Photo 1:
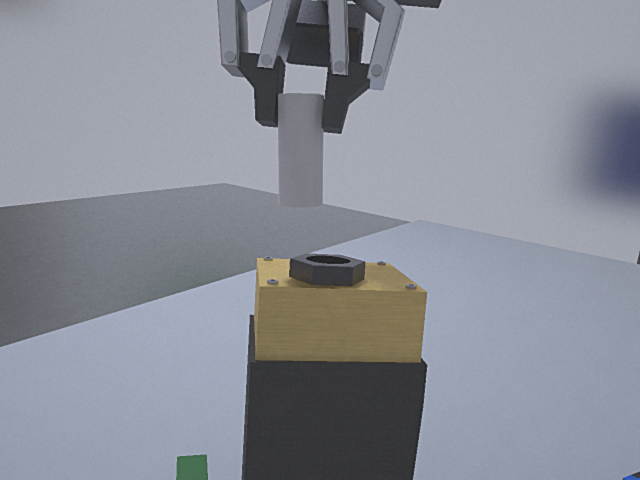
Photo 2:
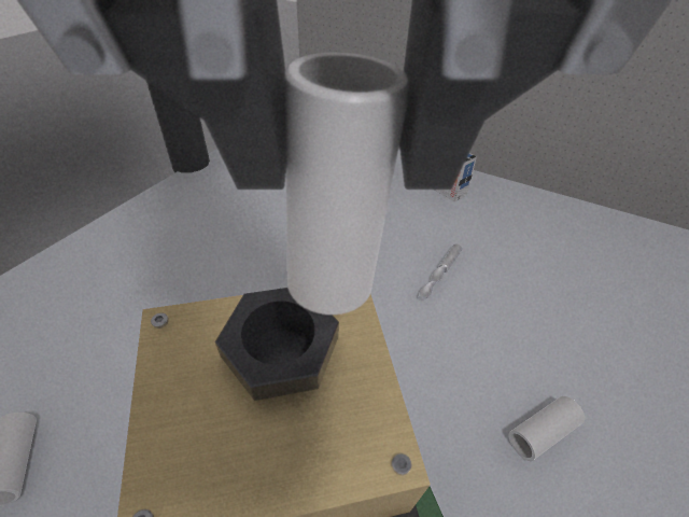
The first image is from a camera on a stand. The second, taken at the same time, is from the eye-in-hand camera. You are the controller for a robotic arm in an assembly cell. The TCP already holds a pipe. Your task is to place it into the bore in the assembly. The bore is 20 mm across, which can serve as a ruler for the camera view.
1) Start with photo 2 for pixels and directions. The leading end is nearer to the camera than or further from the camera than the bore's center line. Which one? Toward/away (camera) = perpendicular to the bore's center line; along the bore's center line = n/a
Nearer

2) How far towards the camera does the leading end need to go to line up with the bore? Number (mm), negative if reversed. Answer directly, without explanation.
-3

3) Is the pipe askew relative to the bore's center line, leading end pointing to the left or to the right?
Left

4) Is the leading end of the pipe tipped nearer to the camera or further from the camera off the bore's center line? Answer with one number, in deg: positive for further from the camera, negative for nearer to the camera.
-5.1

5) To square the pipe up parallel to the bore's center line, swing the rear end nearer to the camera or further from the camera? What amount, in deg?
Nearer, 5.1°

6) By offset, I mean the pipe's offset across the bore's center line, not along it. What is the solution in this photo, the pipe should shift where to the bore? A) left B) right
A

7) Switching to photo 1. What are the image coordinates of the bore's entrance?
[328, 259]

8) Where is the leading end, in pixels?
[300, 203]

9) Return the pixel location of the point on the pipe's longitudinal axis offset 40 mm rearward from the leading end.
[300, 110]

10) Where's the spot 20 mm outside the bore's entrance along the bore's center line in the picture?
[331, 214]

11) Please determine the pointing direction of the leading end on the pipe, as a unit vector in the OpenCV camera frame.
[-0.01, 0.97, 0.23]

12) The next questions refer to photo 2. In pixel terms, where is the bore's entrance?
[278, 330]

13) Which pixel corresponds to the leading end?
[329, 281]

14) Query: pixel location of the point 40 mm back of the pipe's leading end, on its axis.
[344, 114]

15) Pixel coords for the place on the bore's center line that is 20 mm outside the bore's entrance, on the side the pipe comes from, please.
[271, 286]

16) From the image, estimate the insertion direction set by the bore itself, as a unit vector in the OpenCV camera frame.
[-0.04, 0.66, 0.75]

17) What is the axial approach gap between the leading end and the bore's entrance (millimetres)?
24 mm

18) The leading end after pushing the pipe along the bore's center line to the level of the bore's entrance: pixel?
[328, 335]

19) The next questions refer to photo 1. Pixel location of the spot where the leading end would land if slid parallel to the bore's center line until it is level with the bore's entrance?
[297, 256]
